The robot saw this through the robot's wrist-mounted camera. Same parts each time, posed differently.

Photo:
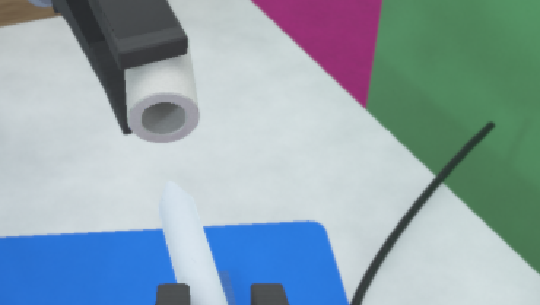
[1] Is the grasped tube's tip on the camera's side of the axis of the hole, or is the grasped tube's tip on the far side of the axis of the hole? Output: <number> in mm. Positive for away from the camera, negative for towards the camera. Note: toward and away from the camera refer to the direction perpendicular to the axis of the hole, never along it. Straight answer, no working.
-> 1.7
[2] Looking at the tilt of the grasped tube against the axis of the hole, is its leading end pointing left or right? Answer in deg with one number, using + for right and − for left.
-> -7
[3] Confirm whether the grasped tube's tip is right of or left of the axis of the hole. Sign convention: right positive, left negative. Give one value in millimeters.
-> -0.2
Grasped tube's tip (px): (169,184)
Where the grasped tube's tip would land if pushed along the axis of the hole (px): (163,124)
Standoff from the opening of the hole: 20.4 mm

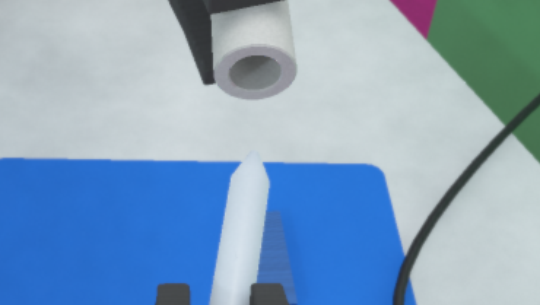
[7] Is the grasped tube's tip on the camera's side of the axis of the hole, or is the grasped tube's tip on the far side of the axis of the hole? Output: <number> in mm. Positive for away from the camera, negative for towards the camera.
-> 14.6
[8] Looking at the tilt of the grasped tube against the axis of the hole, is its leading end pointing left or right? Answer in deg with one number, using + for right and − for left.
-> 11
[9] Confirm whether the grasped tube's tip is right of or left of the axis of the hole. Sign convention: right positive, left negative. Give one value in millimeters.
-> -1.7
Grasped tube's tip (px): (254,153)
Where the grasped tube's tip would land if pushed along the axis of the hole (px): (251,115)
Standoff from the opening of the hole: 11.0 mm

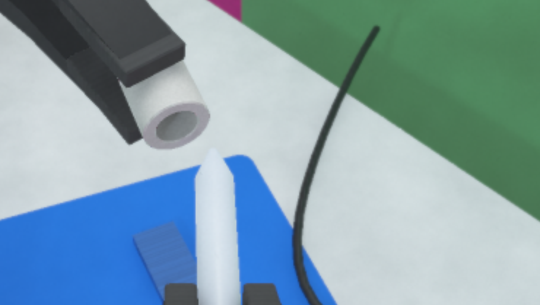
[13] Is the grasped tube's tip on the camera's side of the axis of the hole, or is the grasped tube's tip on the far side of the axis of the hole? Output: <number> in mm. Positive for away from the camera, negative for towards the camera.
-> -14.2
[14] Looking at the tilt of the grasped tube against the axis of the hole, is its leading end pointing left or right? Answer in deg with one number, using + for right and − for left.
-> 19
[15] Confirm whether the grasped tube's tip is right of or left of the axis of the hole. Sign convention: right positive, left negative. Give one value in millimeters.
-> 5.4
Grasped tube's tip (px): (213,150)
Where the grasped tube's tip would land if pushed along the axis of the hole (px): (181,87)
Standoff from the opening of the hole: 20.8 mm

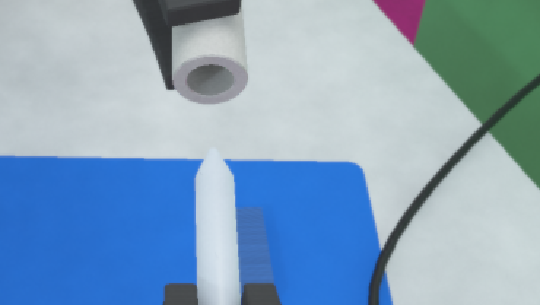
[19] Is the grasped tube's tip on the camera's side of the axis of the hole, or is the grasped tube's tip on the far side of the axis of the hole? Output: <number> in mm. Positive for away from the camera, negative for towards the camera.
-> 0.0
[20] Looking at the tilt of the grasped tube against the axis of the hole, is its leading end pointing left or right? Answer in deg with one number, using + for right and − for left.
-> 0
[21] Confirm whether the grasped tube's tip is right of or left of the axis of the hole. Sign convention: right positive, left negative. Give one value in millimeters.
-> 0.0
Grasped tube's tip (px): (213,150)
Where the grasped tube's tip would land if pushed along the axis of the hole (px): (210,81)
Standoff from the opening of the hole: 21.2 mm

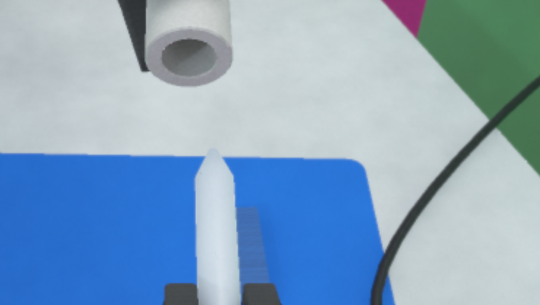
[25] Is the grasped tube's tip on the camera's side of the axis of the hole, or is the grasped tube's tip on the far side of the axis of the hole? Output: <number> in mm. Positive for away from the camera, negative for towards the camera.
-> 23.7
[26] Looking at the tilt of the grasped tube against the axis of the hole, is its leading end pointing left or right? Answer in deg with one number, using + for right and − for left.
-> 0
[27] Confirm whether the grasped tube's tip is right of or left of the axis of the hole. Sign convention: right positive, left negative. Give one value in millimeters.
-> 4.7
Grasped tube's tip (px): (213,150)
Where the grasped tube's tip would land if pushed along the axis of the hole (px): (212,127)
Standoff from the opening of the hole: 6.7 mm

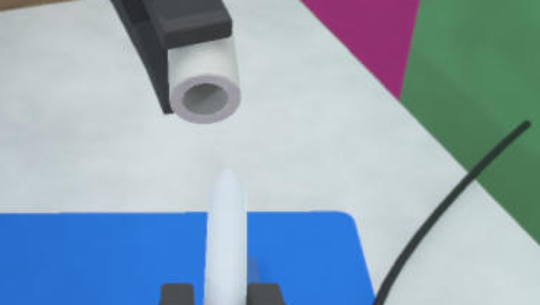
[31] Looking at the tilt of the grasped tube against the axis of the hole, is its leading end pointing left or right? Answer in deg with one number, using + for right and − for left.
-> 5
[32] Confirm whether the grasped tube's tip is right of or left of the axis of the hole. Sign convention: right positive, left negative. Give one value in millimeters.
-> 4.0
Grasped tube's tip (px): (228,172)
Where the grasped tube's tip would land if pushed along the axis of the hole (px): (221,99)
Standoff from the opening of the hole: 24.4 mm

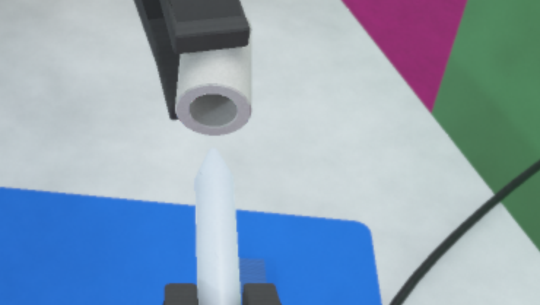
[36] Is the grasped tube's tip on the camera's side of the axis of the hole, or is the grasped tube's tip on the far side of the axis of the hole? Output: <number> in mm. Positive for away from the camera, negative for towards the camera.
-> -1.8
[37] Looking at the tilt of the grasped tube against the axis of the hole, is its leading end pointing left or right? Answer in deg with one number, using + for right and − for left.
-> -4
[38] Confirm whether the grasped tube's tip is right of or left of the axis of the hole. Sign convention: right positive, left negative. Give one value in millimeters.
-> 0.5
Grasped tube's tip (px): (213,150)
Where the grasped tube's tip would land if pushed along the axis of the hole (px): (215,106)
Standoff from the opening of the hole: 14.0 mm

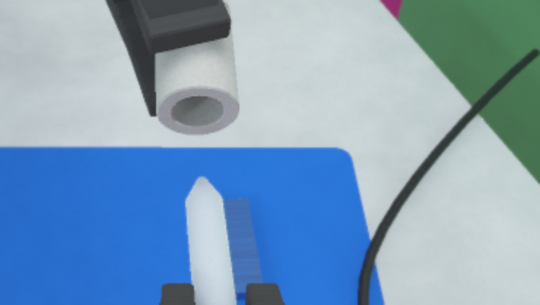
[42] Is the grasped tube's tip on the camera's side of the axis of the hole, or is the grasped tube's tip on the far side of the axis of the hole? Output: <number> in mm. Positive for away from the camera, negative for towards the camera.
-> 19.6
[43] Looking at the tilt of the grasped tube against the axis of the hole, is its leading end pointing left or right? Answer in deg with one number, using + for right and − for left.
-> -2
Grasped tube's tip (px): (201,180)
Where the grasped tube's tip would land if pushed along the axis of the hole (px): (200,159)
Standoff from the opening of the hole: 5.8 mm
